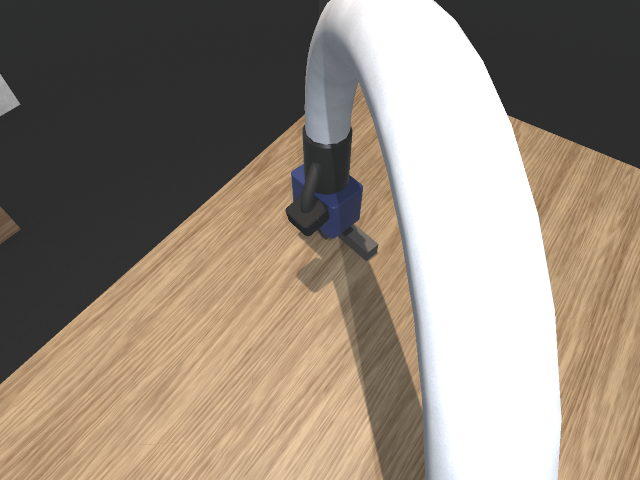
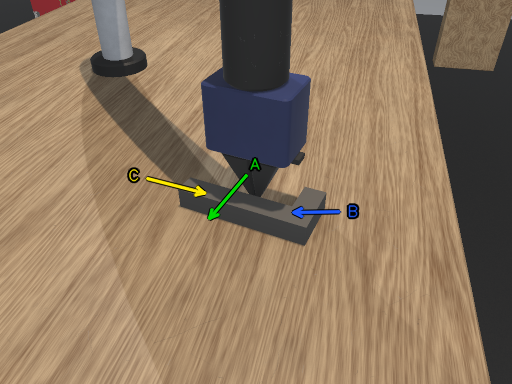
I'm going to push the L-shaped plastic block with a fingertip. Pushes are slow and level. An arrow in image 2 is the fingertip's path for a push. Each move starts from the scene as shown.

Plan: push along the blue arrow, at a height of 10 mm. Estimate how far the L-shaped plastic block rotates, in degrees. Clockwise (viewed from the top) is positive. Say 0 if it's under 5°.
0

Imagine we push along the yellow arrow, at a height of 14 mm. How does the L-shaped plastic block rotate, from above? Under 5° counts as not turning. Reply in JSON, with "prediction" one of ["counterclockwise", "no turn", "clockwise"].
{"prediction": "no turn"}
